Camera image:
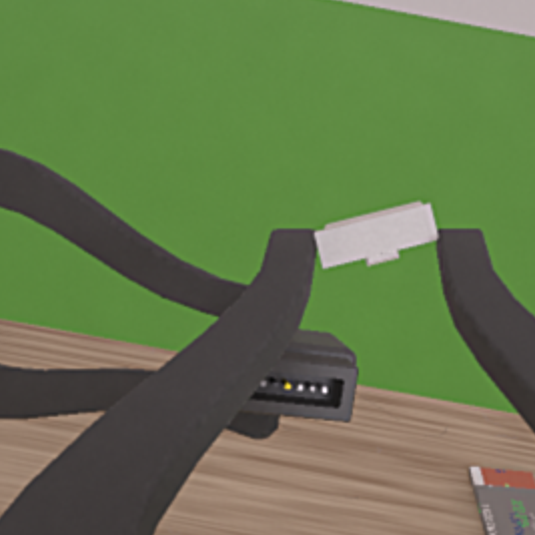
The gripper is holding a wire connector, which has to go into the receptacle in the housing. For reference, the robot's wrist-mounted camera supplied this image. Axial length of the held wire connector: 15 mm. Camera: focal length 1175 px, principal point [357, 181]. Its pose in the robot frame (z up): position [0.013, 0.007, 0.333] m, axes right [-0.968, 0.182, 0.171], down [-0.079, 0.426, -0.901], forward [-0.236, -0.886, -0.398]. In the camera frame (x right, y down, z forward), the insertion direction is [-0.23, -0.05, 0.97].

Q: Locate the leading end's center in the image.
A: [376, 227]
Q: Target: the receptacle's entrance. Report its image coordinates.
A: [296, 389]
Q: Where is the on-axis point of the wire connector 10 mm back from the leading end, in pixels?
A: [376, 233]
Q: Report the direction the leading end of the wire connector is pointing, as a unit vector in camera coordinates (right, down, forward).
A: [0.02, -0.04, 1.00]
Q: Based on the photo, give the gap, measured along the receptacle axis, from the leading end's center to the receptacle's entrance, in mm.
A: 9.3 mm
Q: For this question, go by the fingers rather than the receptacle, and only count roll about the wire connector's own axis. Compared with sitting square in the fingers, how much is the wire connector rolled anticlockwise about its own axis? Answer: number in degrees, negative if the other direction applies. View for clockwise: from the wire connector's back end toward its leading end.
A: +14
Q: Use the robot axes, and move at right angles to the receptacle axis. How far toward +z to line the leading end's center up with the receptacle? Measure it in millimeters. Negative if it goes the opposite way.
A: -25.1
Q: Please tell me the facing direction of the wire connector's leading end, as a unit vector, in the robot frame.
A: [-0.25, -0.90, -0.36]
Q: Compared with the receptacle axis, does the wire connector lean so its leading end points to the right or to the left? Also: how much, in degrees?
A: right, 14°
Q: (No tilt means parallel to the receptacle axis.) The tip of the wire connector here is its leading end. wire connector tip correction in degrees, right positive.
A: -14
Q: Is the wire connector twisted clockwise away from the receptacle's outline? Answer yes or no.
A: No
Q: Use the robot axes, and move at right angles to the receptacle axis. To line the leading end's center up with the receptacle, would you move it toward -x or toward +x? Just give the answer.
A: +x
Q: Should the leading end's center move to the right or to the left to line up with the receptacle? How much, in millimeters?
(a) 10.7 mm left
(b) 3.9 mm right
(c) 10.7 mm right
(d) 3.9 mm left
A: a
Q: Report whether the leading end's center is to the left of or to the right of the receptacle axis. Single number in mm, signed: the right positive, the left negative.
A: +10.7
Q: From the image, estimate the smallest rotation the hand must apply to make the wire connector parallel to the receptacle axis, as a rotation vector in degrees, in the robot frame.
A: [1, -5, 13]
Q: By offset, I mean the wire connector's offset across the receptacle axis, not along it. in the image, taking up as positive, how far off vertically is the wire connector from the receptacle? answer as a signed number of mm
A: +26.3 mm
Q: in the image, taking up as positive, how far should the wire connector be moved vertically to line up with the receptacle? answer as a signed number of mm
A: -26.3 mm
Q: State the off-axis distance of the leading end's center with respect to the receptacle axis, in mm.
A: 28.4 mm
